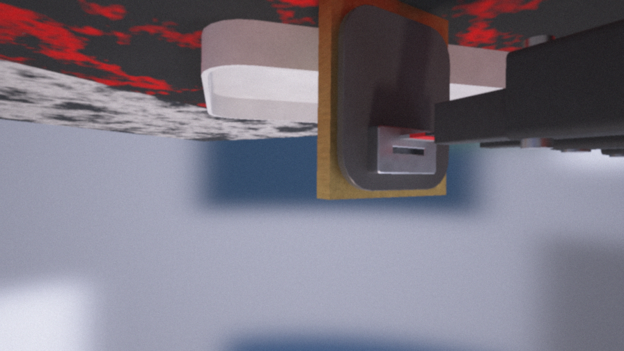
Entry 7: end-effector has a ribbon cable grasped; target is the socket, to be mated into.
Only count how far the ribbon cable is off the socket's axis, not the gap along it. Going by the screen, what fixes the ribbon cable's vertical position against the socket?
Bring it lower
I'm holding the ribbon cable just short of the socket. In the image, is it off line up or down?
up
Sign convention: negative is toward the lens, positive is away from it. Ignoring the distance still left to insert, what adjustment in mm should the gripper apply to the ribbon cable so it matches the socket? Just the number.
-3
